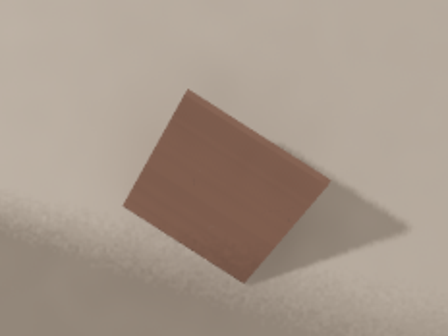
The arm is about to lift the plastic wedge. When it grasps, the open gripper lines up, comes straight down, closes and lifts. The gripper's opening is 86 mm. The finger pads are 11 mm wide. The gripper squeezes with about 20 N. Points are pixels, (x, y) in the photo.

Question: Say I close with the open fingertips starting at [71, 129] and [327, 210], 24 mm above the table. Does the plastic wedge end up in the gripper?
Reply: Yes.
